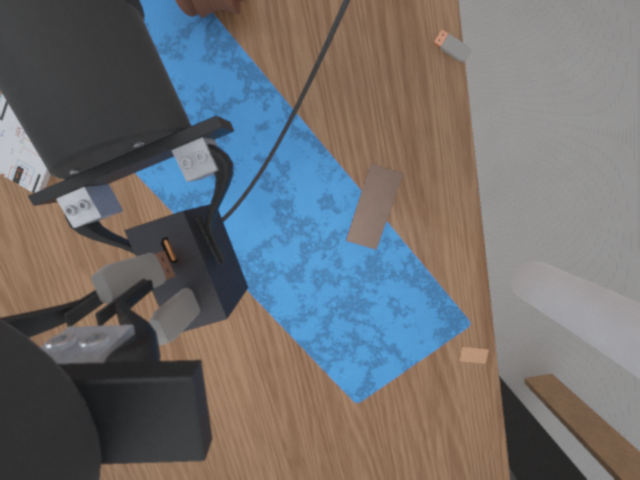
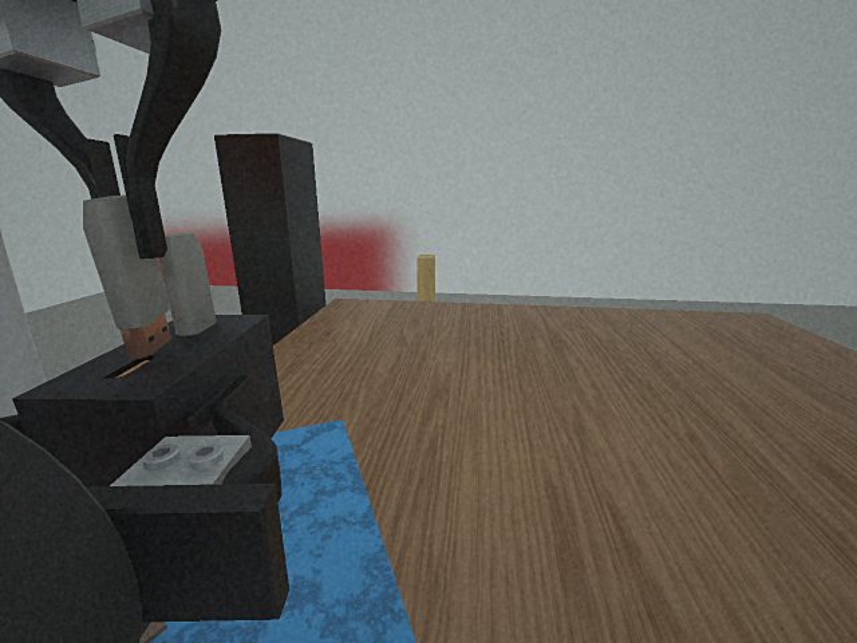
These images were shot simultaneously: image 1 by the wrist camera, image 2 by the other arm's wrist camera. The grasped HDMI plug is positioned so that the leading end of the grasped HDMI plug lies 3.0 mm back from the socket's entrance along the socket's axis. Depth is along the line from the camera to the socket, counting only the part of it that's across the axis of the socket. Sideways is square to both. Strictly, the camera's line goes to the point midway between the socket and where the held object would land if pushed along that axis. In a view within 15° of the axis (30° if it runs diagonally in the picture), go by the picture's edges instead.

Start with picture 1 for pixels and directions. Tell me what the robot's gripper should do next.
Swing the grasped HDMI plug's back end 6 degrees down in the image, pivoting on its tip. Twist it 3 degrees clockwise, as seen from its back end. Shift the grasped HDMI plug 6 mm up in the image and 3 mm towards the camera. Then guide it straight in.
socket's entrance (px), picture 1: (168, 250)
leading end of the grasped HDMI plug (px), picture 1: (166, 264)
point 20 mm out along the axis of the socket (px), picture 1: (145, 261)
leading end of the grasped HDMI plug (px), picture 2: (154, 347)
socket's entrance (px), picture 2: (132, 366)
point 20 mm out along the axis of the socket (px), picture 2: (112, 295)
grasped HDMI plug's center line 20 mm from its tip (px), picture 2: (133, 280)
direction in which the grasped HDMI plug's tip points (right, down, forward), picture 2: [-0.01, 0.91, 0.40]
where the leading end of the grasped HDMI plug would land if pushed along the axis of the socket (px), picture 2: (156, 356)
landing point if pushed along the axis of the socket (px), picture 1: (169, 263)
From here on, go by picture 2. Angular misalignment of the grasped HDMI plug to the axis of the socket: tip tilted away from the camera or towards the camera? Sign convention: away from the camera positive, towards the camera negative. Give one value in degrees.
6
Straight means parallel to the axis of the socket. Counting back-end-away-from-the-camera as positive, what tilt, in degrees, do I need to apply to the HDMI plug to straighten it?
6 degrees
